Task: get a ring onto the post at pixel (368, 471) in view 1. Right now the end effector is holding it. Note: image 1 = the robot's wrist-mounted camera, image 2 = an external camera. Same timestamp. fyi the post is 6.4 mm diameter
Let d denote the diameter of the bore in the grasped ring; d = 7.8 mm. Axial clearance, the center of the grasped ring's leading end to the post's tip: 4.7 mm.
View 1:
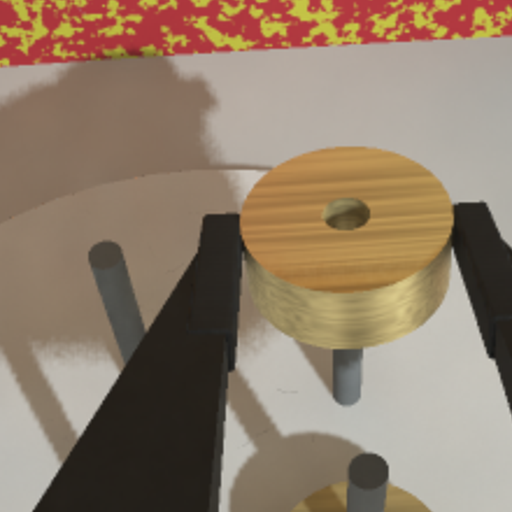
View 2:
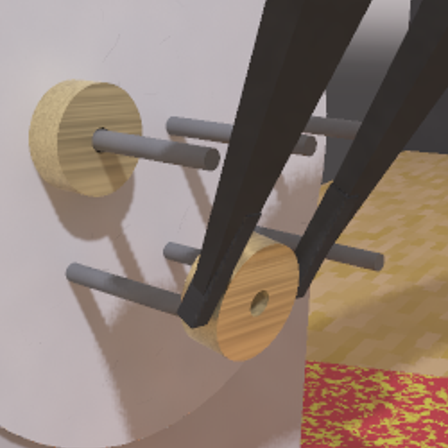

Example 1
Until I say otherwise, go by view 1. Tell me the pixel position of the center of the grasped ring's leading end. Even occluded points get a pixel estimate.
(349, 272)
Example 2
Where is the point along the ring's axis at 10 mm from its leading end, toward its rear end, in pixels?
(347, 230)
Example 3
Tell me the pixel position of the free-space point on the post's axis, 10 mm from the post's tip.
(370, 445)
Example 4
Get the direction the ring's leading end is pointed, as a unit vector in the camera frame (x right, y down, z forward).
[0.10, 0.79, 0.60]
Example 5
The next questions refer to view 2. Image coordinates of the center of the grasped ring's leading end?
(222, 285)
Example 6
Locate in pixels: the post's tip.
(212, 159)
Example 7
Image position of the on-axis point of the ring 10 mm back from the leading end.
(249, 298)
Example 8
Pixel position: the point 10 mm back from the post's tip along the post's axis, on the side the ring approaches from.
(240, 164)
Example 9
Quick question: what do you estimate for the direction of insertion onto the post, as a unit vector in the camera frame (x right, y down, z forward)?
[-0.73, -0.21, 0.65]
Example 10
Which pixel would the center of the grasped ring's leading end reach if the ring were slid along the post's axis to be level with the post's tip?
(209, 281)
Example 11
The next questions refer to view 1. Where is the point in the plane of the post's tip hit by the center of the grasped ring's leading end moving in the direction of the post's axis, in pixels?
(348, 287)
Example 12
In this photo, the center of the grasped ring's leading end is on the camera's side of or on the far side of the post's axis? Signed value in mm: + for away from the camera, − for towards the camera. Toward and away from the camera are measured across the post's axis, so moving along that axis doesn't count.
34.5
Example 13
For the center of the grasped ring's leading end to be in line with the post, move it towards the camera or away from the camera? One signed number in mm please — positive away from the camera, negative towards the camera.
-34.5
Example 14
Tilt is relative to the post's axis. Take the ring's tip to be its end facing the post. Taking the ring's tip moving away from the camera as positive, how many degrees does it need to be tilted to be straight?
9°
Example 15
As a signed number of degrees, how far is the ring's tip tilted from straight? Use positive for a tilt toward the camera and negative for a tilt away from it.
+9°
